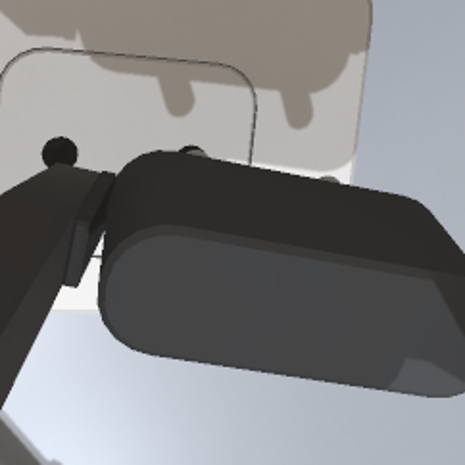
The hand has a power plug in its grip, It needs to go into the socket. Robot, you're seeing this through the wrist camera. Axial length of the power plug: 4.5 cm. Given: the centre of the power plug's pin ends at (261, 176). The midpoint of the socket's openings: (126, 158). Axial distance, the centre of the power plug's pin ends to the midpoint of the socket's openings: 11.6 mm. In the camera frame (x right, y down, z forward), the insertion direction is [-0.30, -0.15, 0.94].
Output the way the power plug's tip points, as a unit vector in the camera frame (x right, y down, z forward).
[-0.16, -0.25, 0.96]
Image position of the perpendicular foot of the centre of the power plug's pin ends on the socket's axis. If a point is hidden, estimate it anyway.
(137, 174)
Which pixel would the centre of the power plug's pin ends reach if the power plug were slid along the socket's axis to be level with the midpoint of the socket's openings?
(242, 161)
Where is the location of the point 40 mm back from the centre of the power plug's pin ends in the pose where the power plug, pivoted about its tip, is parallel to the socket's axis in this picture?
(361, 255)
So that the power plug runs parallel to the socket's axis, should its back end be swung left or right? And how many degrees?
right, 9°
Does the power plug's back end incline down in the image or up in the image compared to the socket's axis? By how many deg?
down, 5°
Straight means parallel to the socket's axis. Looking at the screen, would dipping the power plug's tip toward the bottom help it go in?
Yes
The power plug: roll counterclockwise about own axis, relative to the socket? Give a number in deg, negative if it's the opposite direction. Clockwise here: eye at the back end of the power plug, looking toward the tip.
-6
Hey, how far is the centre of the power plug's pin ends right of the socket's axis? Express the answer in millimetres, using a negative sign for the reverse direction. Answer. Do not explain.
17.3
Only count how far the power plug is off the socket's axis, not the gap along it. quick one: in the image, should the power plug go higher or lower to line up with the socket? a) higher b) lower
a
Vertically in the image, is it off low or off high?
Low
